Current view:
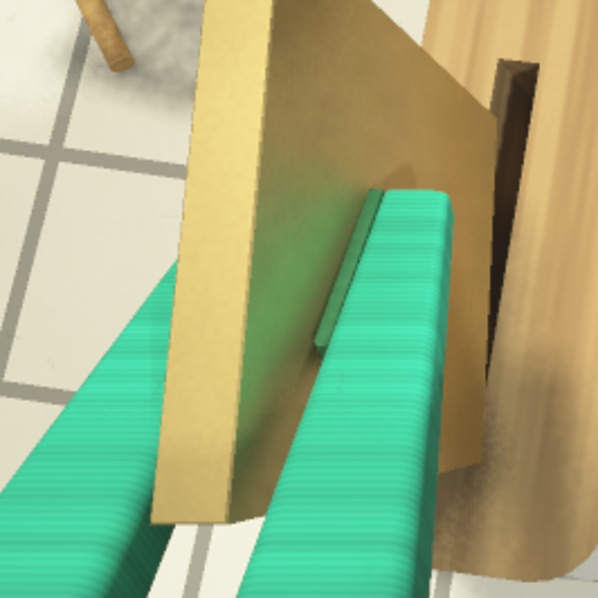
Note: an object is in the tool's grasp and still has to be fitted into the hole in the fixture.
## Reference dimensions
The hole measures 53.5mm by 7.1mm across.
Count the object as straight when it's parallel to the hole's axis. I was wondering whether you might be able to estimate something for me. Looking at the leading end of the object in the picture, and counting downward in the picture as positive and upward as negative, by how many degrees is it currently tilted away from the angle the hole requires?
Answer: +2°
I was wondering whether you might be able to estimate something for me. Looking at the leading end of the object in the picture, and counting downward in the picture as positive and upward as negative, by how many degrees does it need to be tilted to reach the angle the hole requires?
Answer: -2°
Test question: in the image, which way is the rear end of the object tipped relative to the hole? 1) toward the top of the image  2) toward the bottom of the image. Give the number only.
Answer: 1
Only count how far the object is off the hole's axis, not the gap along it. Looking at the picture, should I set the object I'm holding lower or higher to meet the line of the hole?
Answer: higher
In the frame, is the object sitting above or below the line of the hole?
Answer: Below
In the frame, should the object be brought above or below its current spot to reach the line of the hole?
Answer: Above
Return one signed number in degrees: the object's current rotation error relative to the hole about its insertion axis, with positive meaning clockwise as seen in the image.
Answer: -7
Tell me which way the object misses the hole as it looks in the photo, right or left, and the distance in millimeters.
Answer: Left, 1.5 millimeters
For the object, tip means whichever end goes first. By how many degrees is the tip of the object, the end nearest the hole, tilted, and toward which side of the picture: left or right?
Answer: 3° to the right
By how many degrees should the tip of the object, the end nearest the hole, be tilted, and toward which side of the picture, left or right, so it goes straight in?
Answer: 3° to the left
